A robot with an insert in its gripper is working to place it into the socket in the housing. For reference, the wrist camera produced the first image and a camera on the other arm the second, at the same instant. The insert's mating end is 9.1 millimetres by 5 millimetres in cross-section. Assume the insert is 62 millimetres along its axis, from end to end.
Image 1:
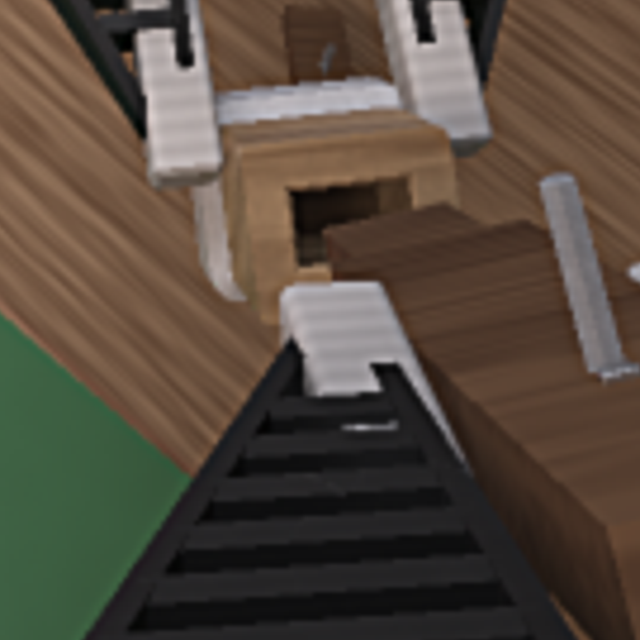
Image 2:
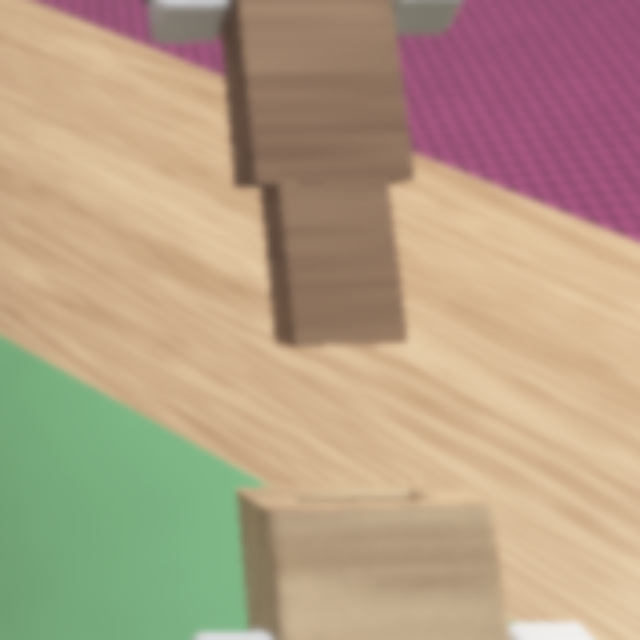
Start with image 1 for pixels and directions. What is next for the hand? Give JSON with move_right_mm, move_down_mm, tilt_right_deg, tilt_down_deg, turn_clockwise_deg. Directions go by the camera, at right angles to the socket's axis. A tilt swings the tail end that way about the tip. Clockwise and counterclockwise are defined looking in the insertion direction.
{"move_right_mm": 0.0, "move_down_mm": -0.1, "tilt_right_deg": 0, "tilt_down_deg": 0, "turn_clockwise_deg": 6}
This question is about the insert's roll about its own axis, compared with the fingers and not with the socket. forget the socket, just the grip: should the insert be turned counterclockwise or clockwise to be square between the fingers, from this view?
clockwise
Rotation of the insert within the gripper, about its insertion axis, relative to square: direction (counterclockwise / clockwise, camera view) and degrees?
counterclockwise, 8°
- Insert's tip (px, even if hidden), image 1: (391, 252)
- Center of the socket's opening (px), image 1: (356, 223)
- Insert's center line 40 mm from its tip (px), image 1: (592, 412)
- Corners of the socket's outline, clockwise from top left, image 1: (290, 192), (410, 179), (421, 255), (300, 268)
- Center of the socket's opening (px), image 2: (357, 495)
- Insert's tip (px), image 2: (340, 344)
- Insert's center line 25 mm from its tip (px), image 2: (306, 36)
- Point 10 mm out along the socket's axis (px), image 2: (342, 358)
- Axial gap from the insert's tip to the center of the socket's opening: 11.1 mm
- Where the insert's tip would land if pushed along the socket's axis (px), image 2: (357, 495)
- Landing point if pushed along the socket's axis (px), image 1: (356, 224)
